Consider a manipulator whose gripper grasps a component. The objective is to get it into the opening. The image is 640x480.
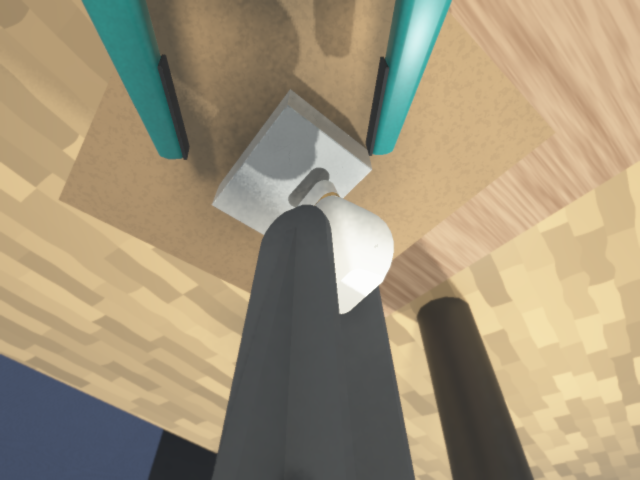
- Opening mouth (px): (308, 188)
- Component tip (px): (312, 201)
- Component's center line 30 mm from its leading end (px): (339, 268)
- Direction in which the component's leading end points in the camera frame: [-0.28, -0.70, 0.66]
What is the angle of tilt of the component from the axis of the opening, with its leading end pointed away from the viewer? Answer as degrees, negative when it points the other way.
-6
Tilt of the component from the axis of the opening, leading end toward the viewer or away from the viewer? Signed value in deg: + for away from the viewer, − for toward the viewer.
-6
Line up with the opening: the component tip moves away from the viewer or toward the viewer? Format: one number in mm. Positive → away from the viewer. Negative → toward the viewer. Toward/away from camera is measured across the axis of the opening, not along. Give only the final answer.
+2
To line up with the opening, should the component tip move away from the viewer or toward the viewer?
Away
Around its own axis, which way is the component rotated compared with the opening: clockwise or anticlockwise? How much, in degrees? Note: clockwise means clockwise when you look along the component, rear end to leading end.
Anticlockwise, 1°
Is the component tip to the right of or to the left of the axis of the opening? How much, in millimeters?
Right, 1 mm
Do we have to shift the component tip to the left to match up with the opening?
Yes
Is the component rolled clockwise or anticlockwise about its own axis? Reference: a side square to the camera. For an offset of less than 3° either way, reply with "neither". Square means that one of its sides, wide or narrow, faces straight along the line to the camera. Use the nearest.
Anticlockwise
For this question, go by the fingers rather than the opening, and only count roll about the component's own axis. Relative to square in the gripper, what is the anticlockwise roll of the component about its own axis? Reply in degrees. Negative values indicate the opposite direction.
+21
